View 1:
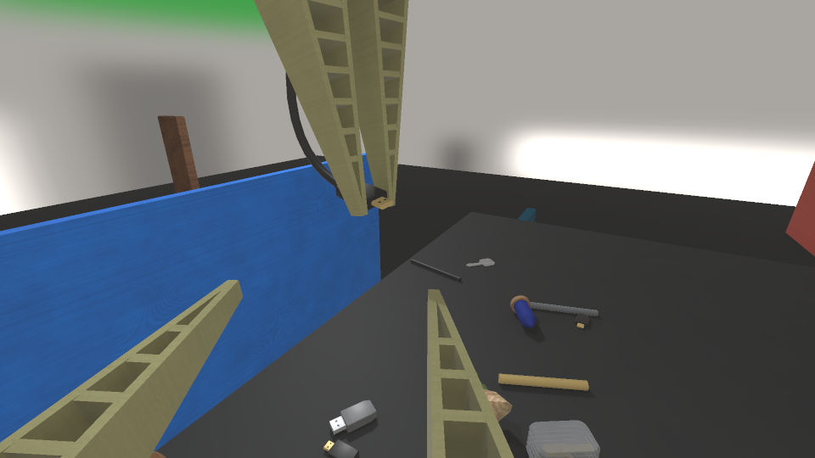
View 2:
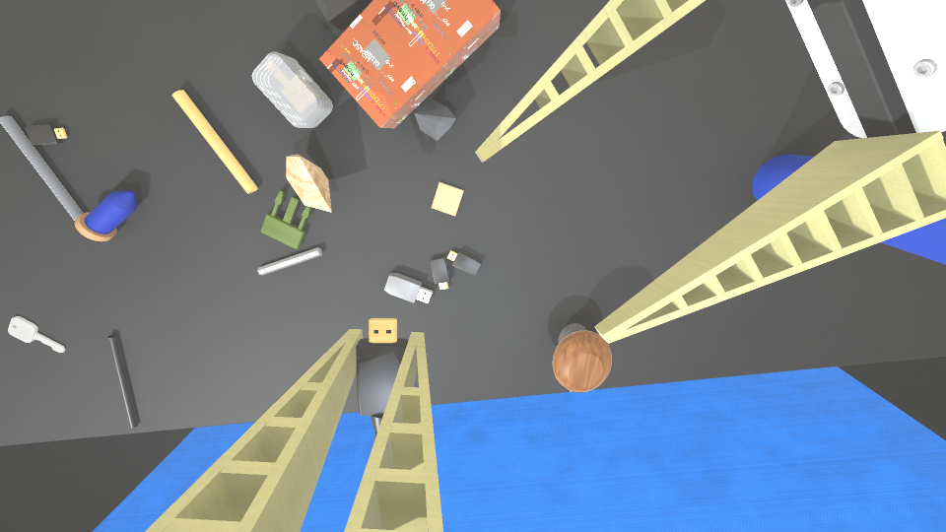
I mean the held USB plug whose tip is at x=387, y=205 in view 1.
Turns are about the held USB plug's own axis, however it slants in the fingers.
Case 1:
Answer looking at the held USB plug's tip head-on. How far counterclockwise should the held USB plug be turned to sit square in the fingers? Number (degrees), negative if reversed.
-7
